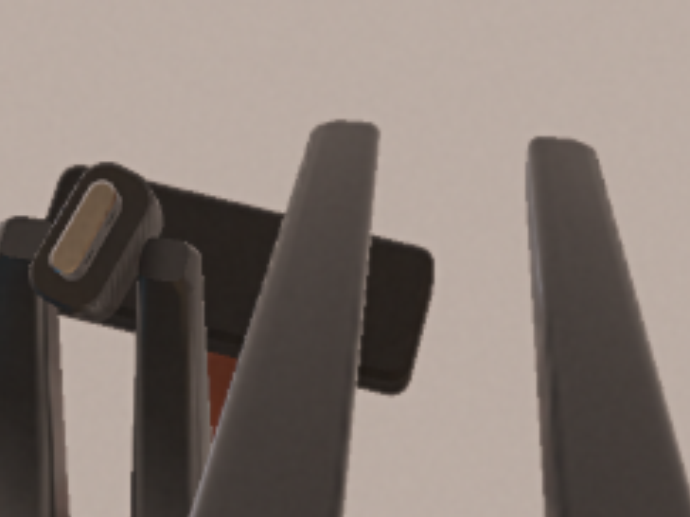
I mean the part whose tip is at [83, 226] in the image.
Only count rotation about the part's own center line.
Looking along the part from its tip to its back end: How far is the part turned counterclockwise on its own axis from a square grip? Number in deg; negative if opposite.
-18.0

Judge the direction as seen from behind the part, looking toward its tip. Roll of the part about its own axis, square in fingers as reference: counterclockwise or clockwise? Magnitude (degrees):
Counterclockwise, 18.0°

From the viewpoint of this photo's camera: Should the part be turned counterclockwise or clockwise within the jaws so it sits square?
Counterclockwise

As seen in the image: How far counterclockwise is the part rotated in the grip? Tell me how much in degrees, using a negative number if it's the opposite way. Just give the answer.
-18.0

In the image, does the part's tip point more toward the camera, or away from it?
Toward
